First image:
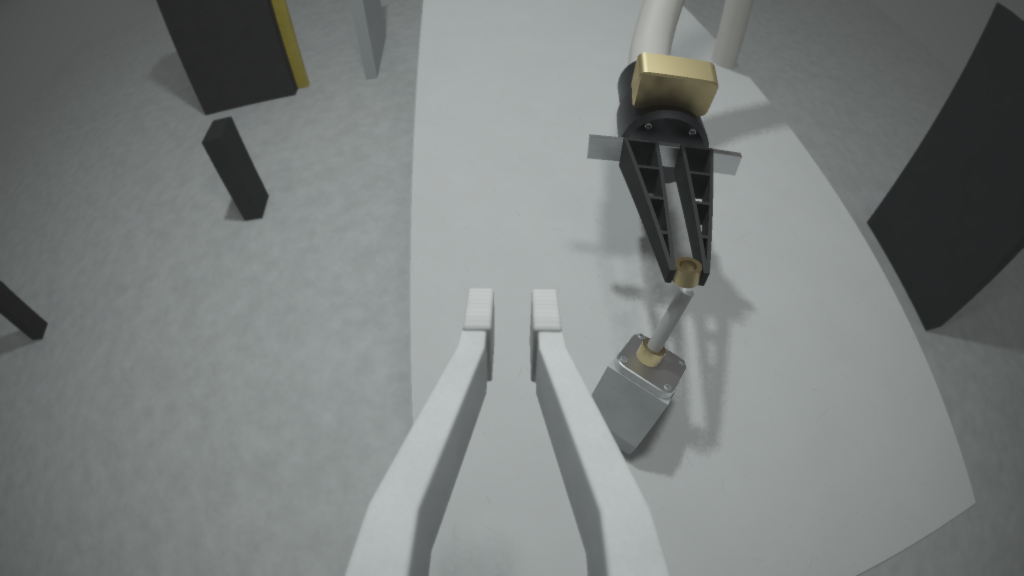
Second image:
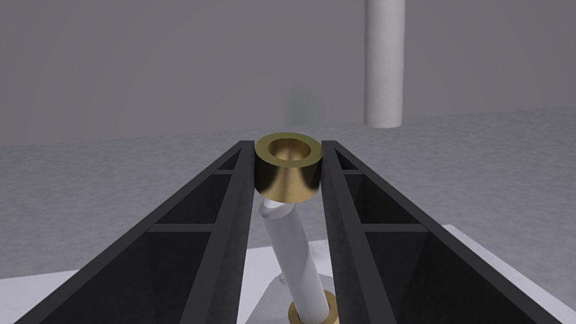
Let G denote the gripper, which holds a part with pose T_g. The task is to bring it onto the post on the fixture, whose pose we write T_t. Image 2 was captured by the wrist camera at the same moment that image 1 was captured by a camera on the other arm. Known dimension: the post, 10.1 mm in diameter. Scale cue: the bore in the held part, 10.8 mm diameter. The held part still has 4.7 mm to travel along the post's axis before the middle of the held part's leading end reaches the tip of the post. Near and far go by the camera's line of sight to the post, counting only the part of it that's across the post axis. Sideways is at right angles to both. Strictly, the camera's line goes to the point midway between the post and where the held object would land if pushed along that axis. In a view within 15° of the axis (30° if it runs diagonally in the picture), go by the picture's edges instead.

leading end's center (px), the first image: [685, 279]
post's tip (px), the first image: [688, 288]
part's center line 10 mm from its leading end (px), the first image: [688, 266]
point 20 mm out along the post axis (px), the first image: [702, 261]
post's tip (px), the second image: [274, 200]
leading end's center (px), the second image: [286, 184]
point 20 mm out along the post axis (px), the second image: [253, 140]
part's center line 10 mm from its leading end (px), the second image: [289, 151]
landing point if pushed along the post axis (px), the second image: [290, 197]
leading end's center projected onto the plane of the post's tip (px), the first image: [681, 286]
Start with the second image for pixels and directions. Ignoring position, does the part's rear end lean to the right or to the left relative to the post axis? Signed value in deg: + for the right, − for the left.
18
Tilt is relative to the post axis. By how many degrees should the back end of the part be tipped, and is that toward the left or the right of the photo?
18°, toward the left.
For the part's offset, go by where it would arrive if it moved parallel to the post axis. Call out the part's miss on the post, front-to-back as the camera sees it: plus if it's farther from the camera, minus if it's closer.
-1 mm
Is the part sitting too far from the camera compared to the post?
No
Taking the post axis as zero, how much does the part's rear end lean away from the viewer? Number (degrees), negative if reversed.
1
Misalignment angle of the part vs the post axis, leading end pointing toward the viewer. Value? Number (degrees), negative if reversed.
1
